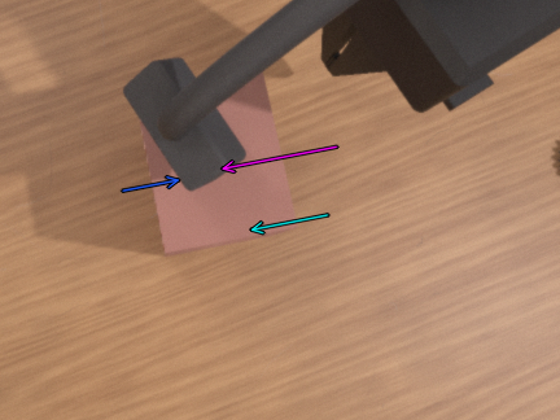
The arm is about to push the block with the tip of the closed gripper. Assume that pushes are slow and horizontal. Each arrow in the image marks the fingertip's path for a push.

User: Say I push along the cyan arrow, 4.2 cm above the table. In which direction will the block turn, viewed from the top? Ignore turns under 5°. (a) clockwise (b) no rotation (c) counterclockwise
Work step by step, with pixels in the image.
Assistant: The push goes from [327, 215] to [252, 229].
In the image, it goes mostly left.
The center of mass is at [209, 172].
The push's line passes below the center of mass.
Pushing left, below the center of mass, turns it clockwise.
Answer: a
